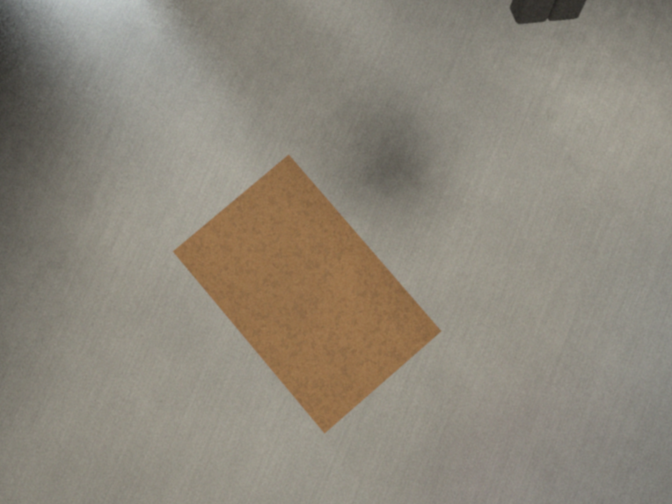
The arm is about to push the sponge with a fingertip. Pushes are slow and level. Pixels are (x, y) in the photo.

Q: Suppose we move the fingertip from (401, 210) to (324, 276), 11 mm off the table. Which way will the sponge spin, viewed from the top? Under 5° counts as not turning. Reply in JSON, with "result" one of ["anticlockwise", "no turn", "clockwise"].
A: {"result": "no turn"}
